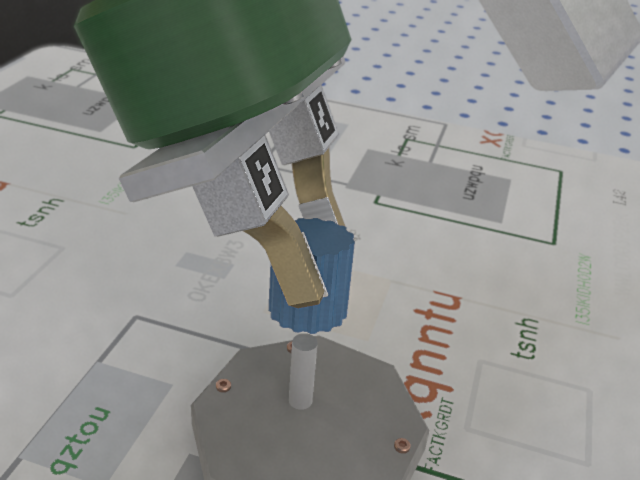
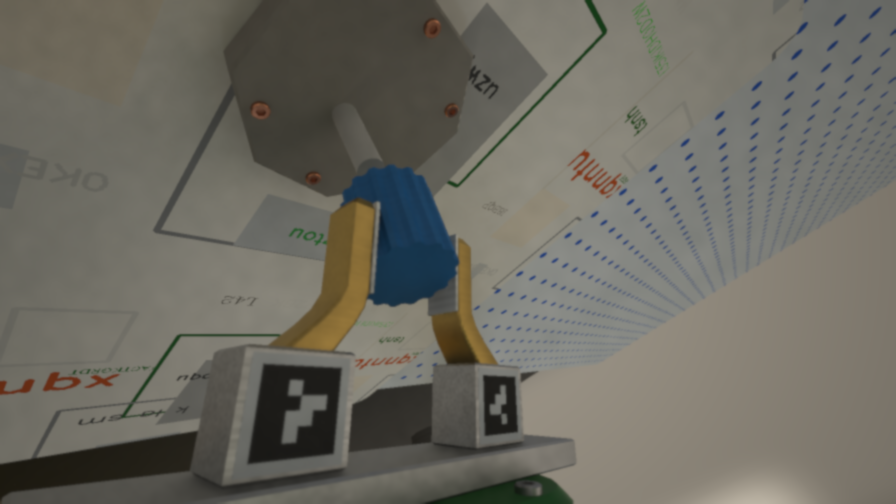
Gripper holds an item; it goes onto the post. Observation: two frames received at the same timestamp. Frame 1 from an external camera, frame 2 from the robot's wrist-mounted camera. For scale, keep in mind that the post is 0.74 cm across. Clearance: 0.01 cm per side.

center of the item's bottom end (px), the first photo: (307, 311)
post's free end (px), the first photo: (305, 342)
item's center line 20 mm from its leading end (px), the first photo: (312, 248)
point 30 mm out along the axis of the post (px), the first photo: (311, 260)
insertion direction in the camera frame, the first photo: [-0.07, 0.81, 0.58]
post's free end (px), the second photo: (370, 169)
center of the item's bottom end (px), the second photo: (386, 200)
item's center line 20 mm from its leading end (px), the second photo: (405, 263)
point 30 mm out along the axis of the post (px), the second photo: (413, 257)
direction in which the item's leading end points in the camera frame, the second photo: [-0.30, -0.75, 0.58]
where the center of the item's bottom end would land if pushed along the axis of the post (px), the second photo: (371, 169)
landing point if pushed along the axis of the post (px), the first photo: (305, 342)
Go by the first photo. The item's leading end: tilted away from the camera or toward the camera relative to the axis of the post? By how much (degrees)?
toward, 8°
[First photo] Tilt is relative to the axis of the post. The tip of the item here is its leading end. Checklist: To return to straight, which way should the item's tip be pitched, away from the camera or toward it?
The tip should be pitched 8° away from the camera.
